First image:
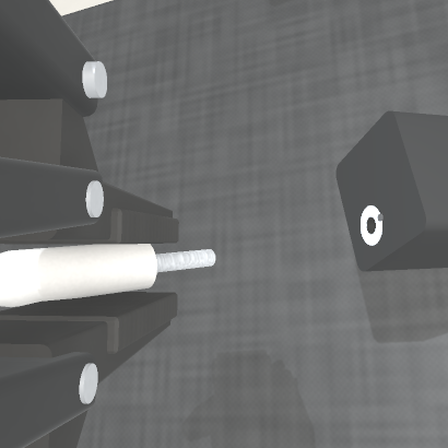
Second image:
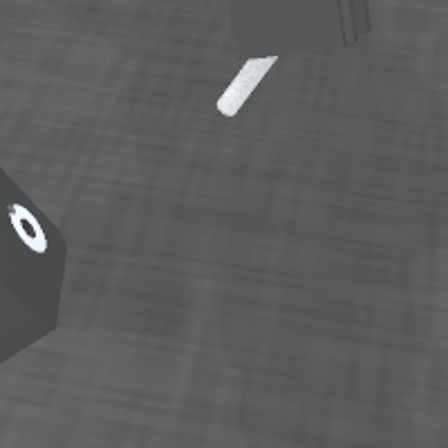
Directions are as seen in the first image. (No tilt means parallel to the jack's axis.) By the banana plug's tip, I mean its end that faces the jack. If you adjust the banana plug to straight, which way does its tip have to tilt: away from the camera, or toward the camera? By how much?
Toward the camera, 19.3 degrees
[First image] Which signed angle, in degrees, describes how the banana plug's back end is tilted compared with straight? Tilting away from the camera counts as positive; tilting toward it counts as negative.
-19.3°
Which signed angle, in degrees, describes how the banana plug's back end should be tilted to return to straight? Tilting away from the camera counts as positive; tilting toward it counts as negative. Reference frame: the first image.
+19.3°
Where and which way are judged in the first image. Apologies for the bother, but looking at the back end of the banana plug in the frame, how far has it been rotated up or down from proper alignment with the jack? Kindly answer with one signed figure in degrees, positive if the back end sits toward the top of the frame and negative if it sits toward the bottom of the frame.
-2.9°
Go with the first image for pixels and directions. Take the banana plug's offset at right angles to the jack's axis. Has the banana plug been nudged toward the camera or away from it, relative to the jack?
Away from it
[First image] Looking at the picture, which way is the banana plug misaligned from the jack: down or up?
Down
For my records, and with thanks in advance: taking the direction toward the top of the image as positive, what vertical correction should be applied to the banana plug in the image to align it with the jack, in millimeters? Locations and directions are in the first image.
+7.1 mm
